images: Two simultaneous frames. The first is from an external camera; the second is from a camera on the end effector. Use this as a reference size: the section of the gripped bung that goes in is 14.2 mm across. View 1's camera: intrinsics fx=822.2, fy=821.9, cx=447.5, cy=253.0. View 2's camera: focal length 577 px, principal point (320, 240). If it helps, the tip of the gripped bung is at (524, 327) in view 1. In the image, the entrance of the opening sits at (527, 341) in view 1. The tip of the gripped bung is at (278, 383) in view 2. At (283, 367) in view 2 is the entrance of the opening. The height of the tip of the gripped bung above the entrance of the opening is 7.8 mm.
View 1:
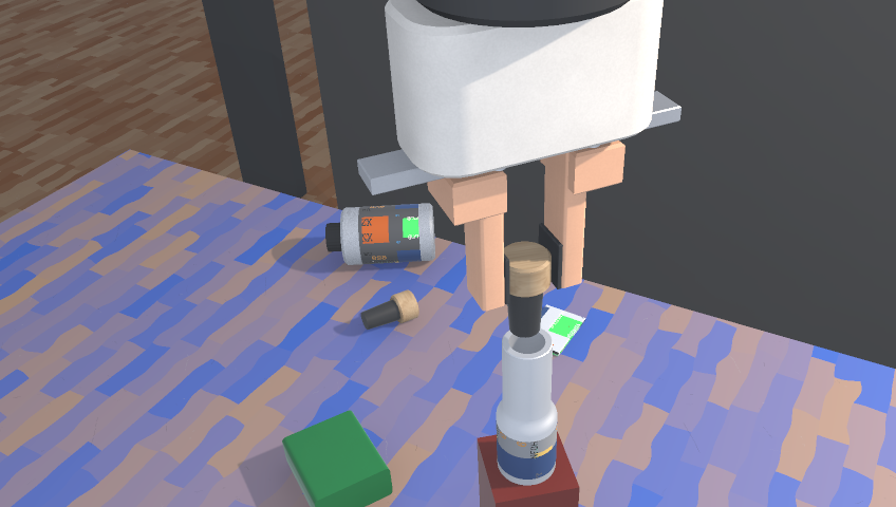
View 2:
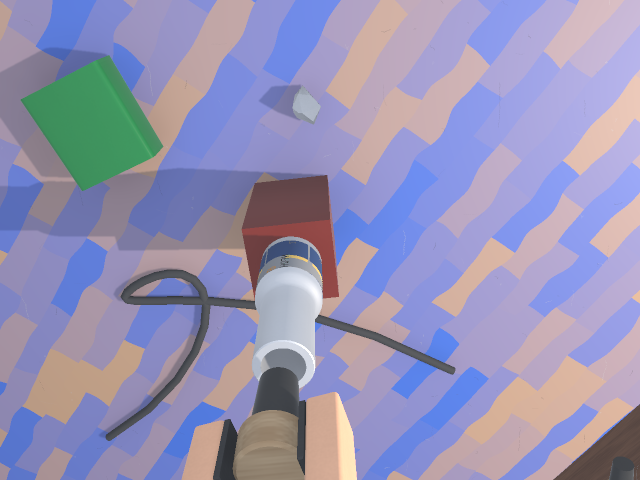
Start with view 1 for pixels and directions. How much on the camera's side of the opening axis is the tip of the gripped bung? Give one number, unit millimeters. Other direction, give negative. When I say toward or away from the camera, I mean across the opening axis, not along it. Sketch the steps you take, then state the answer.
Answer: View 1: tip at (524, 327), opening at (527, 341)
View 2: tip at (278, 383), opening at (283, 367)
Let g be the gap along the axis, d the offset away from view 1's camera, and s the offset to the right in view 1
s ≈ -1.0 mm
In view 1 it looks 5.6 mm out along the axis: 0.75 g + 0.67 d = 5.6
In view 2 it looks 5.0 mm out along the axis: 0.61 g - 0.79 d + 0.05 s = 5.0
Solving: g = 7.8 mm, d = -0.4 mm
=> 0.4

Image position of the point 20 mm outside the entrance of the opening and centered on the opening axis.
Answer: (527, 303)

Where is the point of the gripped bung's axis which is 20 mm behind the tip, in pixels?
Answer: (524, 288)

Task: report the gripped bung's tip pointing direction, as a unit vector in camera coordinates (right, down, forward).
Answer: [0.05, 0.81, 0.58]

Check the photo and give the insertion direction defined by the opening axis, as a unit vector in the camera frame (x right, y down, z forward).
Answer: [0.05, 0.81, 0.58]

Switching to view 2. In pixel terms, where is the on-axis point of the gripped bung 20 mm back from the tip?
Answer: (274, 429)

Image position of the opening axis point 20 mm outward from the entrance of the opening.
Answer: (280, 409)

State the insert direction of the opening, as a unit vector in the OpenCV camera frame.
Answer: [-0.01, -0.42, 0.91]

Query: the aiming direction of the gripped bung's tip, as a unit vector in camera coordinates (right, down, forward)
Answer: [-0.01, -0.42, 0.91]

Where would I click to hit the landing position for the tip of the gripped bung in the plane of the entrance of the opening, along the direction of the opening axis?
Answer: (280, 367)

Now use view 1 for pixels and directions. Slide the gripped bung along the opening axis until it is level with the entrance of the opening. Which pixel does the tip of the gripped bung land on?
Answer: (524, 342)
